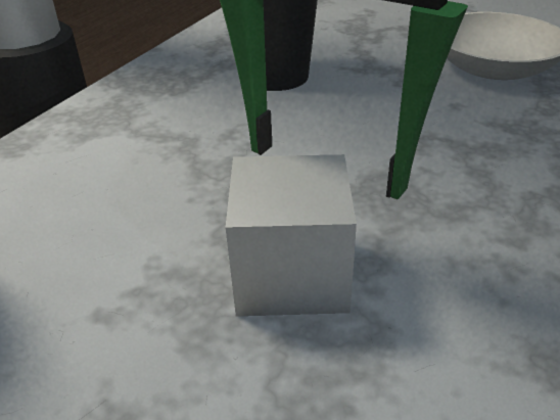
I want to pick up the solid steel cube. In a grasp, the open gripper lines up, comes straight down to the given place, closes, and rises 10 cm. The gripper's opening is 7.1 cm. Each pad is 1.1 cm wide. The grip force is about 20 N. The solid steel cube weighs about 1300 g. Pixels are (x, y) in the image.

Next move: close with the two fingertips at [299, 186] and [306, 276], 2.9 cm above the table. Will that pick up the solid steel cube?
Yes
